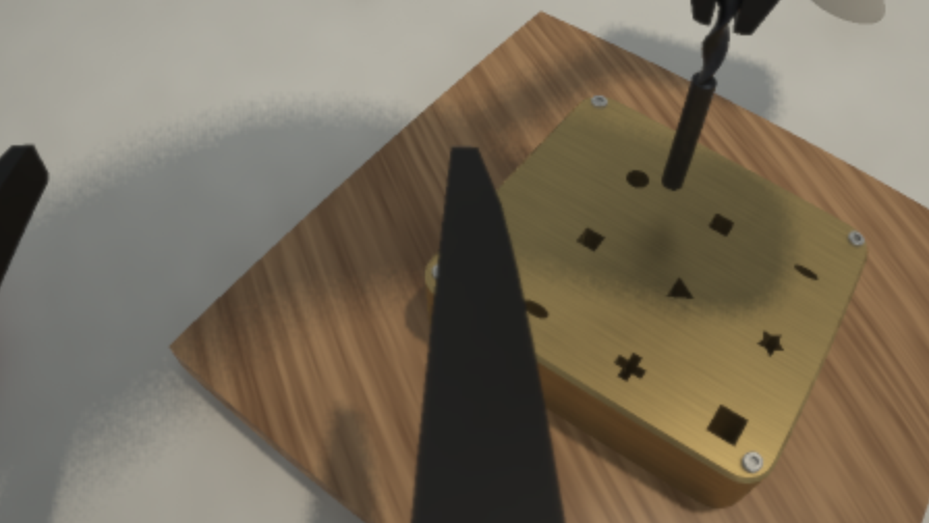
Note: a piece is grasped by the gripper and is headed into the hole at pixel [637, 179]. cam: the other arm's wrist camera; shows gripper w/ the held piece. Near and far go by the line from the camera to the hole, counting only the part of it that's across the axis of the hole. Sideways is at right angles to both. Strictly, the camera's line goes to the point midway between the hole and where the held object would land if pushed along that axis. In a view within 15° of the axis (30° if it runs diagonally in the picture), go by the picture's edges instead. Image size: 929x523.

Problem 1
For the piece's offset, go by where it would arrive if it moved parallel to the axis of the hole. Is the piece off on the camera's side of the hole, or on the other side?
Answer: the camera's side
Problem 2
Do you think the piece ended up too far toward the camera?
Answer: Yes
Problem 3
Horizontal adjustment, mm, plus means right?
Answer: -9.0 mm
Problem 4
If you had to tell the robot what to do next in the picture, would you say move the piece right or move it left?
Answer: I'd say move it left.
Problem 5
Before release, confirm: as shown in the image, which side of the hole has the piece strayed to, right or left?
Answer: Right
